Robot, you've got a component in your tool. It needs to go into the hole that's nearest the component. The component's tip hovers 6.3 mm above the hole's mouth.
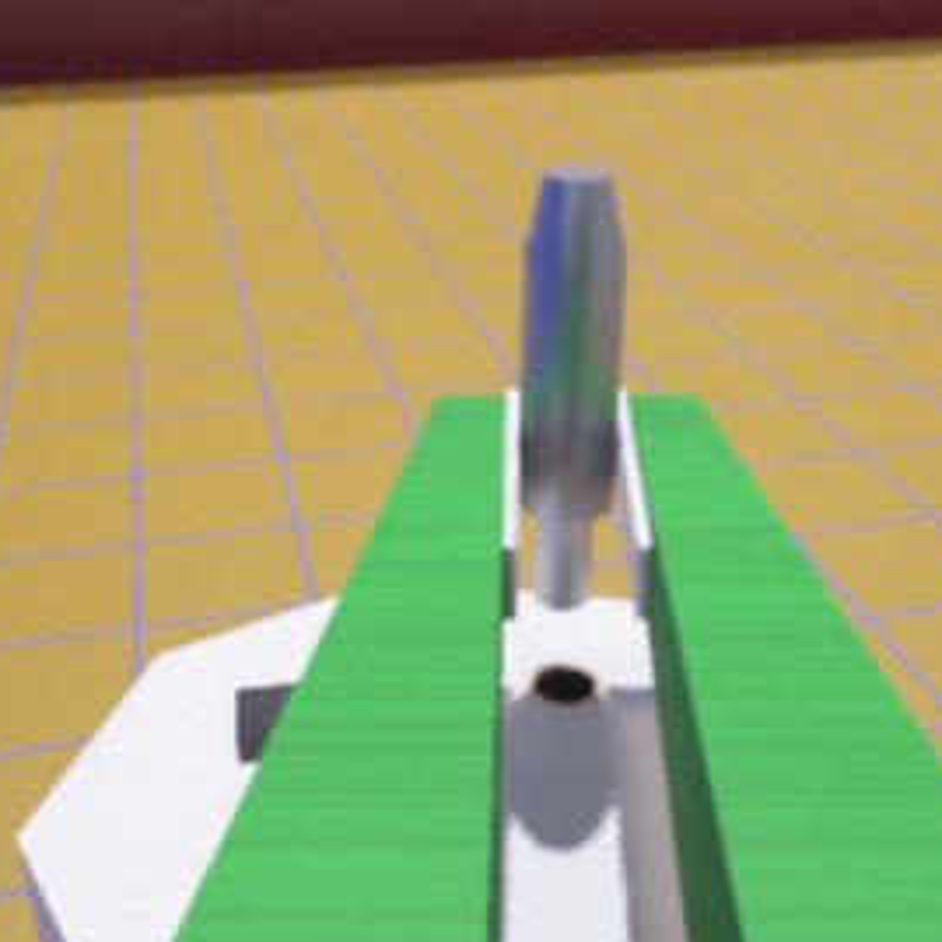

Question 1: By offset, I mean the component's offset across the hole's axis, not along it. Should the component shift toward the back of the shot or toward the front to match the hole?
Toward the front
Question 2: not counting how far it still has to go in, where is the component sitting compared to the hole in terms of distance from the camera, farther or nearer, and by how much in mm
farther, 4.8 mm
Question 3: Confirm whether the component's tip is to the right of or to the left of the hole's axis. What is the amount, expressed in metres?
0.0005 m left
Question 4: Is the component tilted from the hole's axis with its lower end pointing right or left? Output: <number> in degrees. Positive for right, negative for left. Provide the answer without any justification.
-2
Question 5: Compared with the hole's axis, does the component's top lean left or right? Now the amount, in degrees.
2 deg right
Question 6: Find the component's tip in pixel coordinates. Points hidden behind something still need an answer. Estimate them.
[561, 603]
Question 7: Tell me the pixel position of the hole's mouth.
[565, 685]
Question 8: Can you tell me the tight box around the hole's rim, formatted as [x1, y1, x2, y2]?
[533, 667, 597, 704]
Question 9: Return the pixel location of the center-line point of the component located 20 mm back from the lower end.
[568, 412]
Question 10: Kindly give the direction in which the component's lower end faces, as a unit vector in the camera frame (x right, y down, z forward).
[-0.02, 0.92, 0.39]
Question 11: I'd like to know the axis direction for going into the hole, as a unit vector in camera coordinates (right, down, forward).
[0.01, 0.91, 0.42]
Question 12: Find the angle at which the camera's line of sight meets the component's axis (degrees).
60
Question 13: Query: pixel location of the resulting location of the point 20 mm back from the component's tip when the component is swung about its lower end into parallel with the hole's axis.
[562, 414]
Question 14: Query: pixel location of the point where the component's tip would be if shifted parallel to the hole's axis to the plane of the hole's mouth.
[560, 657]
